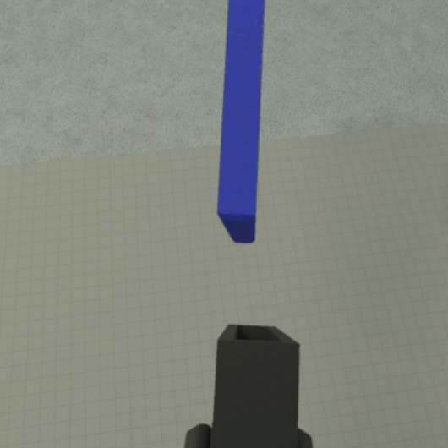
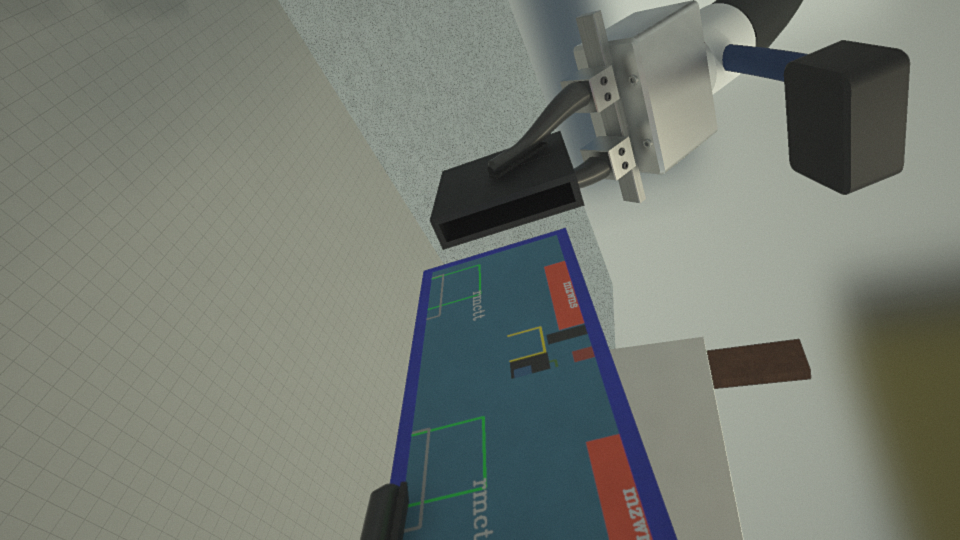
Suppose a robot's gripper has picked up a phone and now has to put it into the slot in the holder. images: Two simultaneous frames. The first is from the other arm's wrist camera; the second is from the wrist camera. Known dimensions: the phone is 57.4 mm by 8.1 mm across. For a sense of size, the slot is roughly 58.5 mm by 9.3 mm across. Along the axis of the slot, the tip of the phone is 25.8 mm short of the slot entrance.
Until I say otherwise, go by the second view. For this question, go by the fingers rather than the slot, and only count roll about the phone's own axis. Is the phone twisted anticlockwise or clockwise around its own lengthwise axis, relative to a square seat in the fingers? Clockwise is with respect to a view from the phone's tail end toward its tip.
Anticlockwise
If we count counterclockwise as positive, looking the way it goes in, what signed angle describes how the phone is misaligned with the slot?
-2°
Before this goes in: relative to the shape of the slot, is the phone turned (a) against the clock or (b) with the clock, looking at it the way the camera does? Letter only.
b
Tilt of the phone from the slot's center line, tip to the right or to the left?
Left
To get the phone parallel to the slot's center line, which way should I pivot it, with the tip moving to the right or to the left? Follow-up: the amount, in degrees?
3° right
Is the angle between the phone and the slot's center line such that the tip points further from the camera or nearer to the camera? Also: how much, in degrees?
1° further
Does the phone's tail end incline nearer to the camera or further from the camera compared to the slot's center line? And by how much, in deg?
1° nearer
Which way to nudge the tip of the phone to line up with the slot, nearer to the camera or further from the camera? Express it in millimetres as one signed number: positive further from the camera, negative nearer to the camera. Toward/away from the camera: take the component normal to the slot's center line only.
-7
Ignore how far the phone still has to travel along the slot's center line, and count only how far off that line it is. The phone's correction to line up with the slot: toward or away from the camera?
Toward
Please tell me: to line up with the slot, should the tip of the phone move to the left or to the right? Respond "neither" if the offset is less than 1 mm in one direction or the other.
Right
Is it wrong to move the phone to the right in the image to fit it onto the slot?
No
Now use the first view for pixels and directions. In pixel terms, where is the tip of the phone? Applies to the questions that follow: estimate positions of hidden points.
(240, 234)
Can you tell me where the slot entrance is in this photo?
(254, 331)
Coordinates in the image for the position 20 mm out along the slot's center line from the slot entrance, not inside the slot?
(257, 253)
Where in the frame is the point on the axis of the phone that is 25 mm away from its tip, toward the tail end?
(244, 148)
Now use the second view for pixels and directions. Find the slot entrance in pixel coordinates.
(506, 213)
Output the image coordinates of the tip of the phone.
(496, 256)
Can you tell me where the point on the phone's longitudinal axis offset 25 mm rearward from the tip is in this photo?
(499, 291)
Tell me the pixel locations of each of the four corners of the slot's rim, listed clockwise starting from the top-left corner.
(438, 224), (570, 181), (576, 201), (446, 242)
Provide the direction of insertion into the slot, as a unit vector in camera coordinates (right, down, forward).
[0.02, -0.51, 0.86]
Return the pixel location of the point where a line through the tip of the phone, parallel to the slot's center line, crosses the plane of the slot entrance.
(496, 227)
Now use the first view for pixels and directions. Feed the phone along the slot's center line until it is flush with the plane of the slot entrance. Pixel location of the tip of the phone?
(235, 329)
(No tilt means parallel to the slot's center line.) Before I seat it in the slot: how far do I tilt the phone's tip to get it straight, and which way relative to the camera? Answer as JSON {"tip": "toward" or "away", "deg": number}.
{"tip": "toward", "deg": 3}
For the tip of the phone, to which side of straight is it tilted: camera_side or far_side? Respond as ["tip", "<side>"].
["tip", "far_side"]
